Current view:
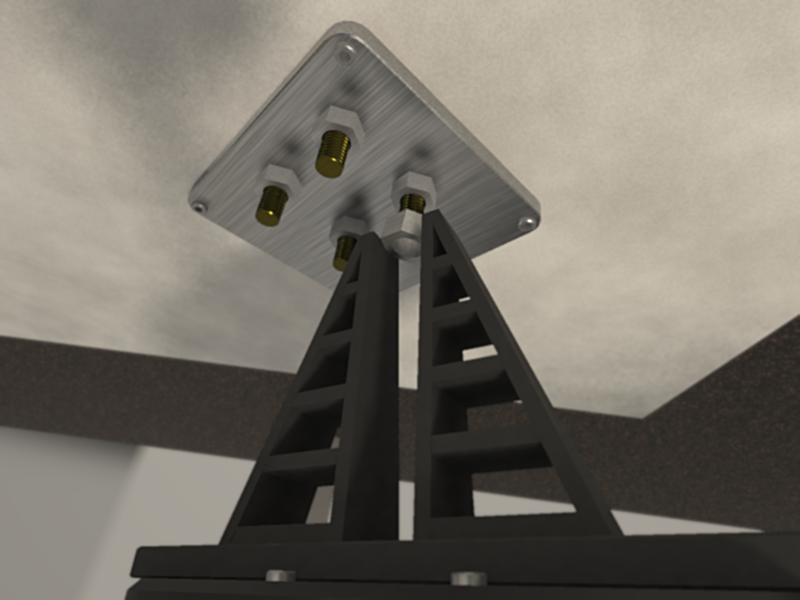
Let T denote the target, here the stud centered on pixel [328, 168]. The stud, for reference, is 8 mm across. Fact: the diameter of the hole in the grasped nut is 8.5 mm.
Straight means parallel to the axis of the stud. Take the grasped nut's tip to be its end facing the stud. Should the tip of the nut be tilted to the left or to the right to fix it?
The tip should be tilted to the left.
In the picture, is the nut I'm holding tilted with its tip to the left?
No
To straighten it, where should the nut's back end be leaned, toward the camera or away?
It should be leaned toward the camera.
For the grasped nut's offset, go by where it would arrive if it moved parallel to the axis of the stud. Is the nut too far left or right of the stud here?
right
